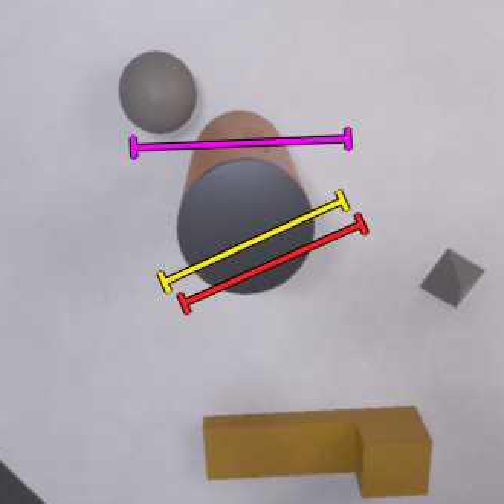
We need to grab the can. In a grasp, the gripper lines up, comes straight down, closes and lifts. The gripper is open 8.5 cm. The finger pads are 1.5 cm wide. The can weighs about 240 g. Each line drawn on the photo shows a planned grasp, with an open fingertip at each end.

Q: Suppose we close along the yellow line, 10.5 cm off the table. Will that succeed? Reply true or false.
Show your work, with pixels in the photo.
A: Open fingertips: [164, 282] and [342, 200]
Way in: clear.
The fingers overlap it by 2.9 cm from their tips.
Width at the pads: 5.0 cm
Once gripped, the pads press on it about 15° from head-on.
Weight: about 240 g
Center of mass: [242, 188], 1.5 cm horizontally from the middle of where it's gripped
The pads can hold that.
Answer: true
